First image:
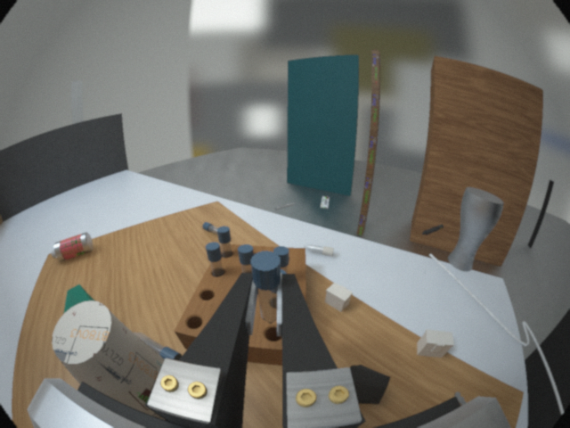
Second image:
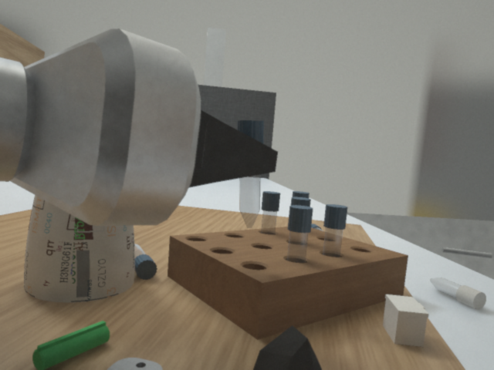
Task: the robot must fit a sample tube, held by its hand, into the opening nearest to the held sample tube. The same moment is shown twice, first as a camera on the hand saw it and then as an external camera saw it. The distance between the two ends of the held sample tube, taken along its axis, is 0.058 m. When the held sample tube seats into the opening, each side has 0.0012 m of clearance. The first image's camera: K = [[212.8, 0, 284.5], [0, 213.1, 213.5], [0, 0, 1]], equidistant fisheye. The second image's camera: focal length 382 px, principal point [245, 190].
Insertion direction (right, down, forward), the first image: [-0.01, 0.91, 0.42]
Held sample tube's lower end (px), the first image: [270, 322]
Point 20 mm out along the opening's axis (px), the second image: [257, 230]
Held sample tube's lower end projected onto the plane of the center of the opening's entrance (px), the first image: [271, 338]
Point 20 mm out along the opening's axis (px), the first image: [273, 318]
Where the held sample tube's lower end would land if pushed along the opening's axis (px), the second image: [246, 265]
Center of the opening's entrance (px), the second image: [254, 265]
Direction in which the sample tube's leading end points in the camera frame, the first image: [0.00, 0.86, 0.51]
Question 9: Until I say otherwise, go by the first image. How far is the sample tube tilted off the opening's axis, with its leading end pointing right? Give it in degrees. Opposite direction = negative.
+1
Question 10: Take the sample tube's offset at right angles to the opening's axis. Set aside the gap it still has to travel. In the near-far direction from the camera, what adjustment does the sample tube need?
Move it farther from the camera.
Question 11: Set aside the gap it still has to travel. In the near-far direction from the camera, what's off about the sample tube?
It's too near the camera.
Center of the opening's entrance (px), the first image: [273, 333]
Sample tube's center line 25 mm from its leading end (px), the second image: [249, 182]
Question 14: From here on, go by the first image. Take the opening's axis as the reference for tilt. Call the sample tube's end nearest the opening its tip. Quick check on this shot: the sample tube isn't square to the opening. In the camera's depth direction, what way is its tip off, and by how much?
Away from the camera, 6°
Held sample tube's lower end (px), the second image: [249, 227]
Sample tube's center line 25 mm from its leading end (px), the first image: [268, 300]
